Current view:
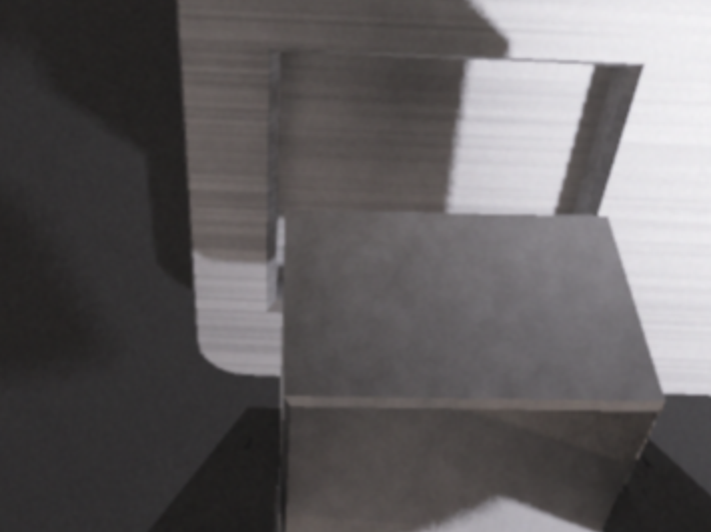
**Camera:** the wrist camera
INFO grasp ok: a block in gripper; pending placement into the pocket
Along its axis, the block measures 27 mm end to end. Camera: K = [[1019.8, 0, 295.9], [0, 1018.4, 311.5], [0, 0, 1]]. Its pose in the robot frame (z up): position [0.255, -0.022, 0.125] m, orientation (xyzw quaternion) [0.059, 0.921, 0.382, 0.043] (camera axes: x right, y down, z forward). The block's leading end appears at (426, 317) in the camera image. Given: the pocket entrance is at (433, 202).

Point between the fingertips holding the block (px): (438, 427)
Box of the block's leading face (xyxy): [284, 210, 599, 403]
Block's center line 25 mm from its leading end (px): (447, 490)
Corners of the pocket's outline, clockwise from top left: (279, 57), (631, 72), (557, 318), (275, 306)
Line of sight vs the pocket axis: 39°
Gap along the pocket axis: 0.018 m
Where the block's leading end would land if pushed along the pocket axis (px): (419, 223)
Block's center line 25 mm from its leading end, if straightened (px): (440, 485)
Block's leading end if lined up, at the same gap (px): (442, 295)
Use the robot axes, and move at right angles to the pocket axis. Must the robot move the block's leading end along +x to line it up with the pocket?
No
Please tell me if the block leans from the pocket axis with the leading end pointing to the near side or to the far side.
Near side
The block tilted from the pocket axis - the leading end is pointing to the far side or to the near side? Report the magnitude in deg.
Near side, 3°
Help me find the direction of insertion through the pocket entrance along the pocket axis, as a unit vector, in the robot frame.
[0.00, 0.00, -1.00]
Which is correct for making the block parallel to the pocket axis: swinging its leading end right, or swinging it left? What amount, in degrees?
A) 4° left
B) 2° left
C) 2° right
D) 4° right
C
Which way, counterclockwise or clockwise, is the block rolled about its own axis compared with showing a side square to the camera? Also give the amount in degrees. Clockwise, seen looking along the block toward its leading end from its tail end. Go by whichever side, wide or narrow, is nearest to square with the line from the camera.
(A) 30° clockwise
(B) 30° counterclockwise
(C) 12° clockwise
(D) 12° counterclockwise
C
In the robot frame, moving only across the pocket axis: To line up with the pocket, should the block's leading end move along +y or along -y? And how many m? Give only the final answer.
-y, 0.003 m
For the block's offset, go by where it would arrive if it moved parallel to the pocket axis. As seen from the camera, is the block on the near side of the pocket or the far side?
far
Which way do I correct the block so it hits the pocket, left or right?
right
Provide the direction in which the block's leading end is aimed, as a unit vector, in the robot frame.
[0.03, -0.05, -1.00]
